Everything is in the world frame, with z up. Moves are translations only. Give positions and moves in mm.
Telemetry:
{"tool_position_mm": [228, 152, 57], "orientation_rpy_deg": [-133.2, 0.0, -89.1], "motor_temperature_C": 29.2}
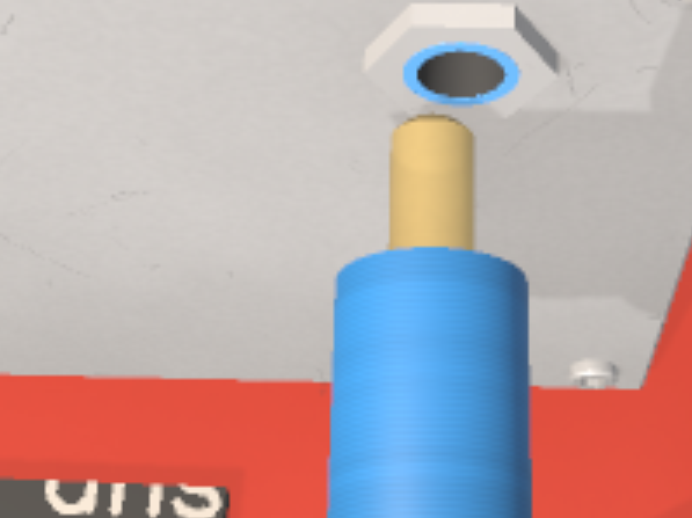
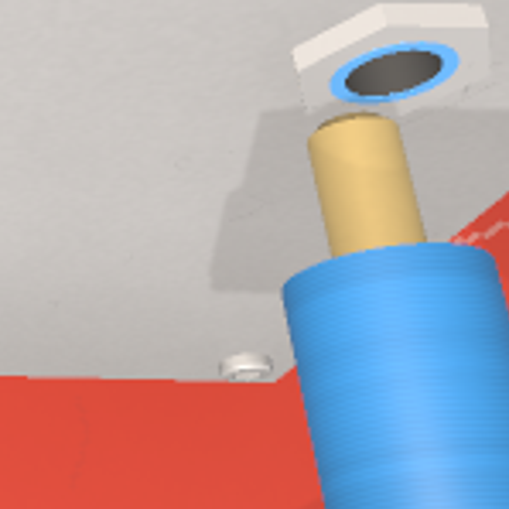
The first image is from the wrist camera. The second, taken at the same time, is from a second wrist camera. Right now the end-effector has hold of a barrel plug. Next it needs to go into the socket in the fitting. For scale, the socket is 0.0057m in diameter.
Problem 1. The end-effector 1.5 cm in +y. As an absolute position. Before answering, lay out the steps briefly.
Now at [228, 152, 57]
Move by [0, 15, 0]
x: 228 + 0 = 228
y: 152 + 15 = 167
z: 57 + 0 = 57
Final answer: [228, 167, 57]
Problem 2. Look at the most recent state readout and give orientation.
[-133.2, 0.0, -89.1]
